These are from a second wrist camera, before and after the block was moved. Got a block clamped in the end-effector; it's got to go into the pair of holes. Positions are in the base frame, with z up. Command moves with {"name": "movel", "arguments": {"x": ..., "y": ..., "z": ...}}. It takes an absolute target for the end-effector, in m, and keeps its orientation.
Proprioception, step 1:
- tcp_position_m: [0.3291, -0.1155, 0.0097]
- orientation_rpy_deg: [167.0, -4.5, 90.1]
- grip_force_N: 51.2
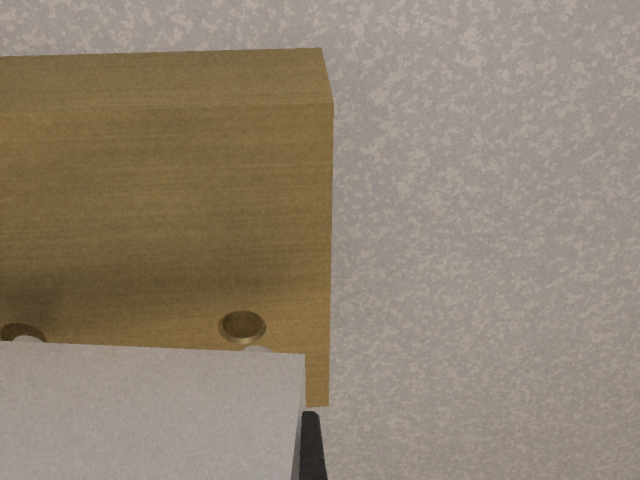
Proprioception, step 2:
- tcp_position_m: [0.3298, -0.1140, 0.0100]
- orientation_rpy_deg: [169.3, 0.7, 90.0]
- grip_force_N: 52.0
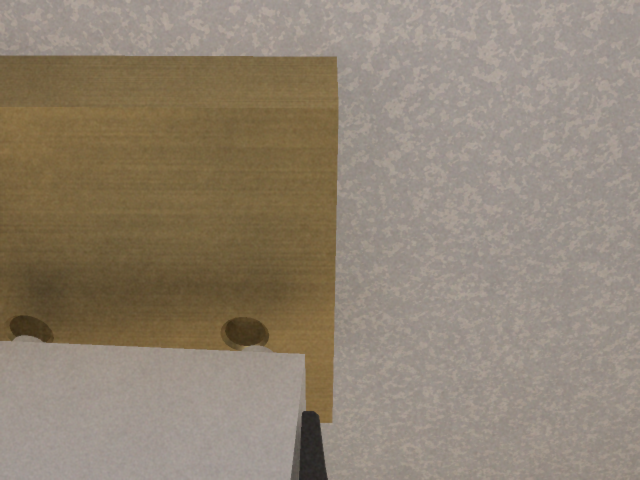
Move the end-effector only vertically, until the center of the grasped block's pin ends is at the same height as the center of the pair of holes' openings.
{"name": "movel", "arguments": {"x": 0.3298, "y": -0.1140, "z": 0.0024}}

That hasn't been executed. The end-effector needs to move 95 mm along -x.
{"name": "movel", "arguments": {"x": 0.2348, "y": -0.1140, "z": 0.0100}}
